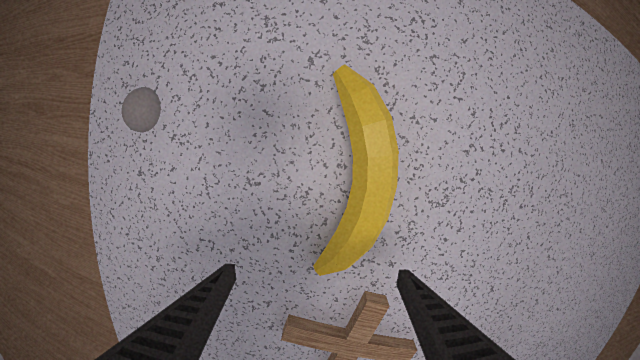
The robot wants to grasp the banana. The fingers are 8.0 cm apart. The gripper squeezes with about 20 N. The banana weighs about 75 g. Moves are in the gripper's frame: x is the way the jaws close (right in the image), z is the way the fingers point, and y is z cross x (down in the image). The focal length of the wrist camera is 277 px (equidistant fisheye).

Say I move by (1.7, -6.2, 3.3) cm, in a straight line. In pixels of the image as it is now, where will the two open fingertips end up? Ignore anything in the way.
(277, 140) and (422, 146)

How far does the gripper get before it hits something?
All the way
